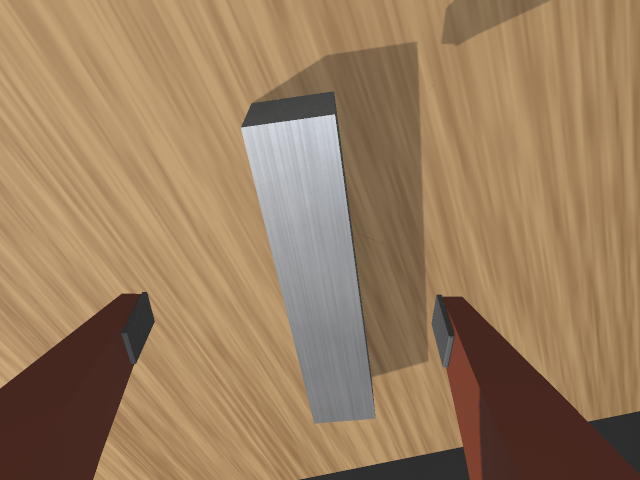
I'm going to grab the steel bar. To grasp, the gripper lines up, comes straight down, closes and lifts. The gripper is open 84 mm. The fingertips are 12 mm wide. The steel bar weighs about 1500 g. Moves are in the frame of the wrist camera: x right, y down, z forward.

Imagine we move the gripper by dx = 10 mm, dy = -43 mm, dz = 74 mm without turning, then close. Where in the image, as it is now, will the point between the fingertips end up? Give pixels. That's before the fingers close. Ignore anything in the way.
(323, 189)

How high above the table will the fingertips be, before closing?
8 mm

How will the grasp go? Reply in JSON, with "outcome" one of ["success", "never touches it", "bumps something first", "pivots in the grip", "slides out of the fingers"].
{"outcome": "pivots in the grip"}

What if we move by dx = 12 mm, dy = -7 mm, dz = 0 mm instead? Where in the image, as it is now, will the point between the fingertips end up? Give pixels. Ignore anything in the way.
(333, 284)

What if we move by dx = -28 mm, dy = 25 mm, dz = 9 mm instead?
(205, 381)

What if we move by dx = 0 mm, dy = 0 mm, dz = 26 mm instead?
(296, 297)

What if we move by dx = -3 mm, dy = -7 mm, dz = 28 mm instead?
(288, 276)
